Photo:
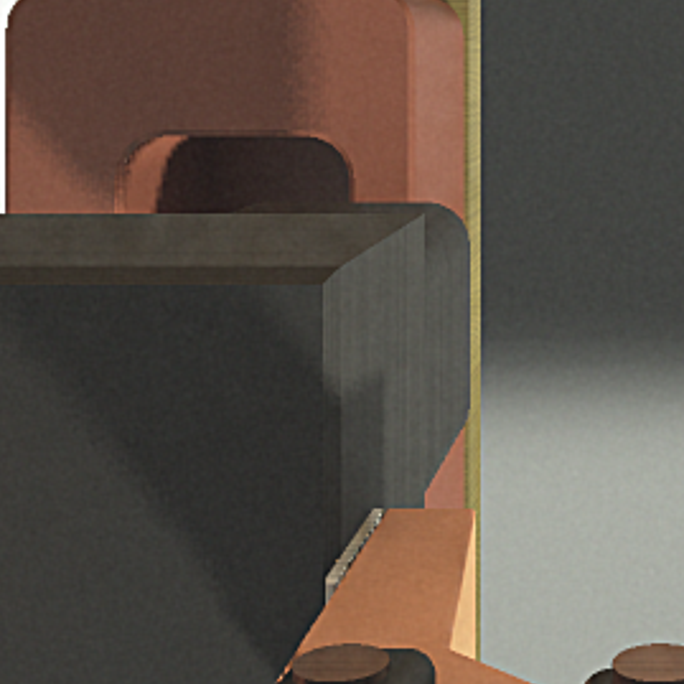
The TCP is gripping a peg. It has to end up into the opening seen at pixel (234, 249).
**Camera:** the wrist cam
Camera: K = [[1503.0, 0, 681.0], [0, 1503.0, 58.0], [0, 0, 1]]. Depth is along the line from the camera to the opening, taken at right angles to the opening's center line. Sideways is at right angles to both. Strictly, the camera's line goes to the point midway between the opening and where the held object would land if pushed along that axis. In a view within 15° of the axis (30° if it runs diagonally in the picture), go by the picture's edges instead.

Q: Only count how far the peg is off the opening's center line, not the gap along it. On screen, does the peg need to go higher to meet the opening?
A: Yes
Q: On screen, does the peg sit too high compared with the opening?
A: No
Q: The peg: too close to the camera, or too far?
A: Too close
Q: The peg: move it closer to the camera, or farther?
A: Farther
